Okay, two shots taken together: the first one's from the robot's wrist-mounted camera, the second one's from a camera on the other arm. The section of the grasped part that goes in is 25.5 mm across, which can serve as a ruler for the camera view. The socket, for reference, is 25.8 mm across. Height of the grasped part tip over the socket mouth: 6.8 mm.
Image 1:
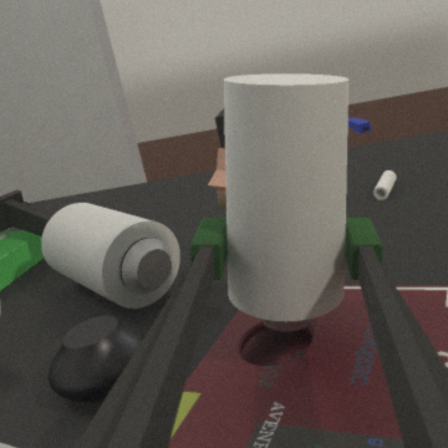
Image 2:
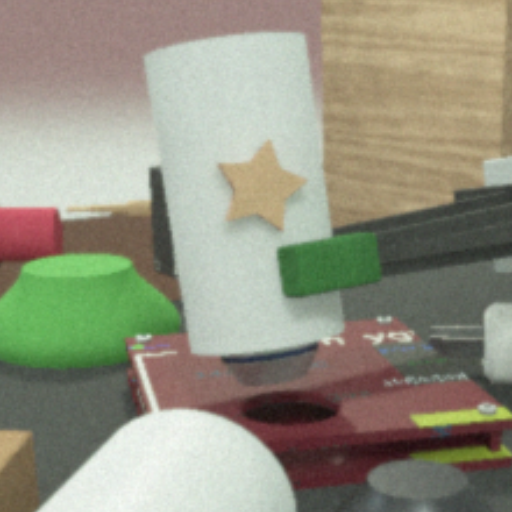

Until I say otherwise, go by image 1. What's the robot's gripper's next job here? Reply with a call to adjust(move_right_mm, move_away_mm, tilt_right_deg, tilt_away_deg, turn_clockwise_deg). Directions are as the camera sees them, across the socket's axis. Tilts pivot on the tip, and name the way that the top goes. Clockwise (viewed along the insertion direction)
adjust(-5.3, -1.0, -11, 0, 0)
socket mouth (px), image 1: [275, 339]
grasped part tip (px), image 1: [286, 317]
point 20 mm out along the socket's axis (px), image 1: [264, 288]
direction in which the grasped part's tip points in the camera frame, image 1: [0.00, 0.98, 0.17]
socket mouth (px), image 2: [290, 407]
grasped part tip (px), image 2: [273, 378]
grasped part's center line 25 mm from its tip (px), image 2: [259, 284]
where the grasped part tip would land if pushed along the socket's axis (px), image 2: [274, 403]
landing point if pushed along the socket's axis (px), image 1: [289, 334]
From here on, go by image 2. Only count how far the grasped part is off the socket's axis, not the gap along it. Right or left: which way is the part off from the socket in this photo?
It's off to the left.
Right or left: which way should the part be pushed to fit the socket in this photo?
It should be pushed to the right.
